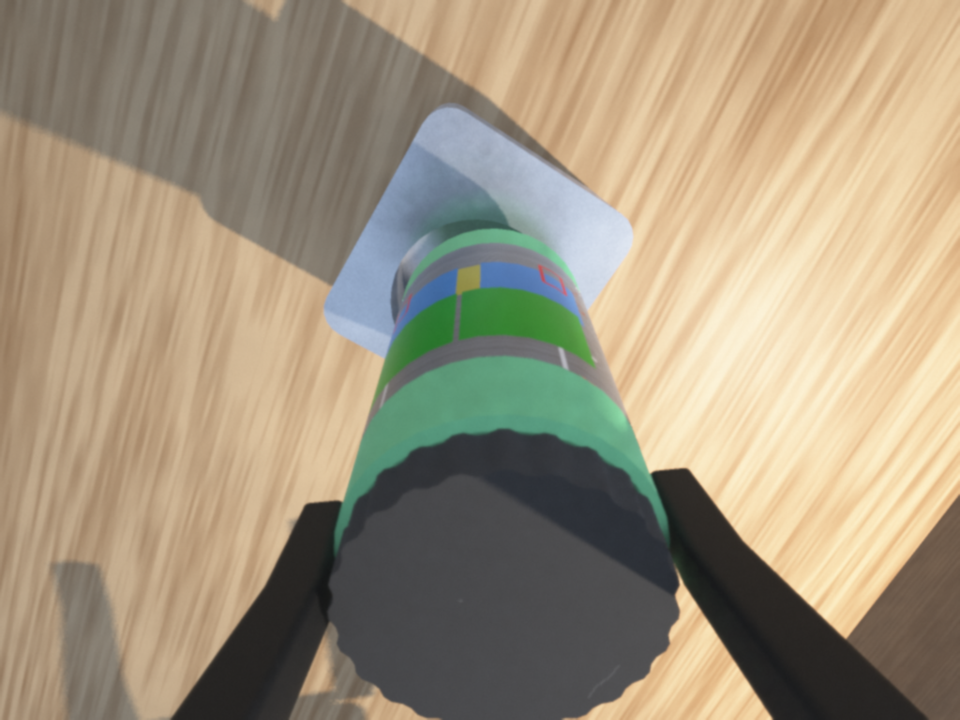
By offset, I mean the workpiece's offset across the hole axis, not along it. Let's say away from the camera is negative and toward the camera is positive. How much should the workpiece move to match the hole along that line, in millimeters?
-2.1 mm
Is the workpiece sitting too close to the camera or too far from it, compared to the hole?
Too close
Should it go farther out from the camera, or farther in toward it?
Farther out from the camera, 2.1 mm.
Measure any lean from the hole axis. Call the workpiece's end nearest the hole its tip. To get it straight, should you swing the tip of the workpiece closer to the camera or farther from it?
farther
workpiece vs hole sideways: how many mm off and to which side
5.8 mm, right
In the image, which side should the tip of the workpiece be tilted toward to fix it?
Left
